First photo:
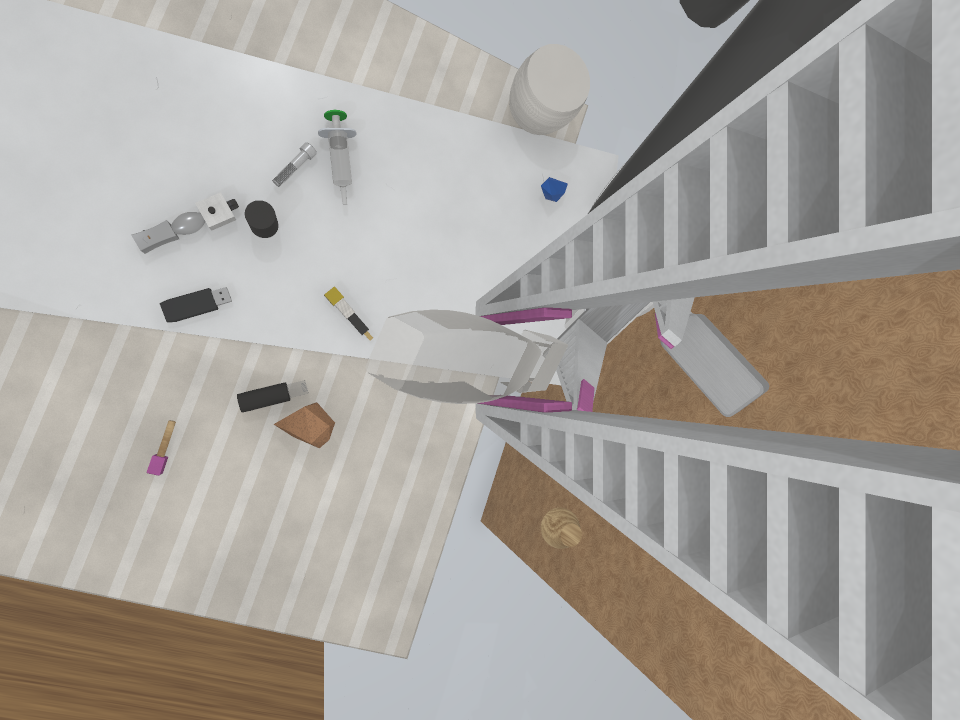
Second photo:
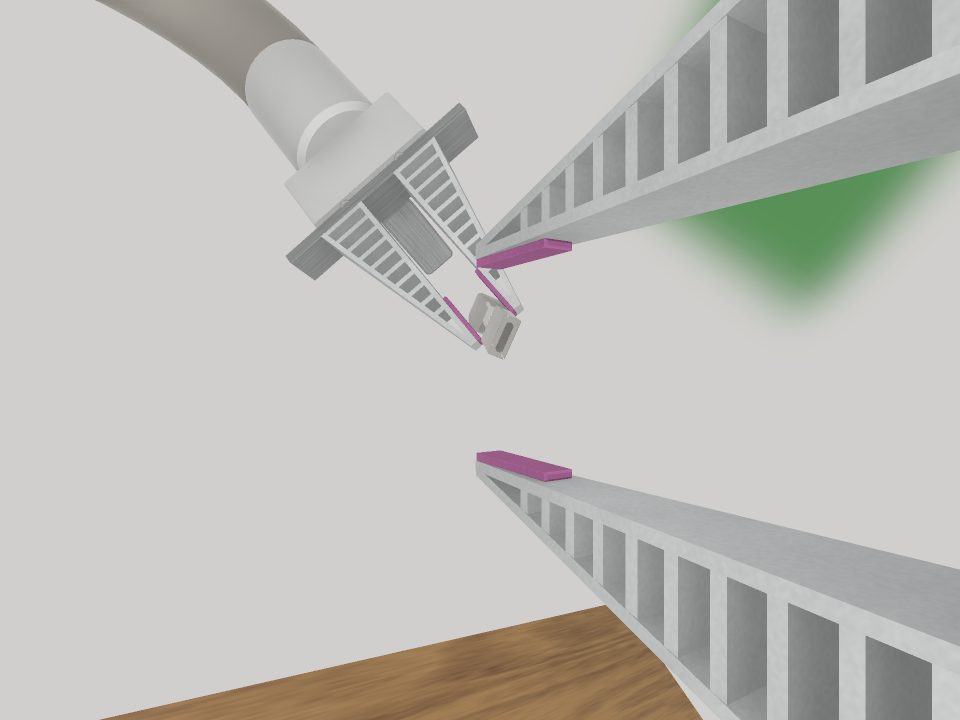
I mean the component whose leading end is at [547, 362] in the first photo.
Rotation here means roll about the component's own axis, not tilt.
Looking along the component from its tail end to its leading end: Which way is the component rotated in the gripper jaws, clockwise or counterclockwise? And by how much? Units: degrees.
26.6° clockwise
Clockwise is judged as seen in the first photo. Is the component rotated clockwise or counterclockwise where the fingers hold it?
clockwise
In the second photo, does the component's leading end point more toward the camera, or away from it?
toward
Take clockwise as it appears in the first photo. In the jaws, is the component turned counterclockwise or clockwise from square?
clockwise
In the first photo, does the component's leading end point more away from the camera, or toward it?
away
